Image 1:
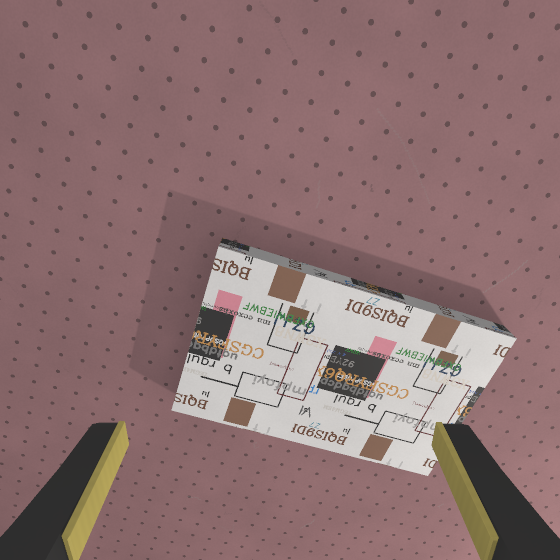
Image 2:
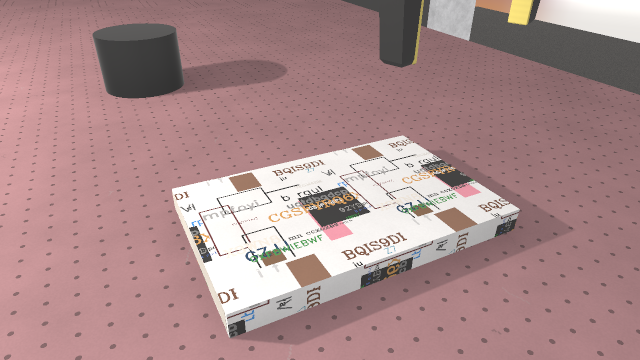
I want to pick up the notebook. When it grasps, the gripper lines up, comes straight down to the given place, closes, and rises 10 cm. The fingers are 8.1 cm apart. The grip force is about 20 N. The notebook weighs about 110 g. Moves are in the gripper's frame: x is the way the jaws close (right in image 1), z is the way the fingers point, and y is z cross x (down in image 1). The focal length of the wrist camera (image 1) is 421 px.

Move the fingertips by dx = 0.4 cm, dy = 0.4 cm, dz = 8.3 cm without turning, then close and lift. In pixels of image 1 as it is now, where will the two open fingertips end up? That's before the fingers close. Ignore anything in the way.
(199, 304) and (379, 305)

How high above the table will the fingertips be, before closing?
0.4 cm

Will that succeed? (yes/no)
no
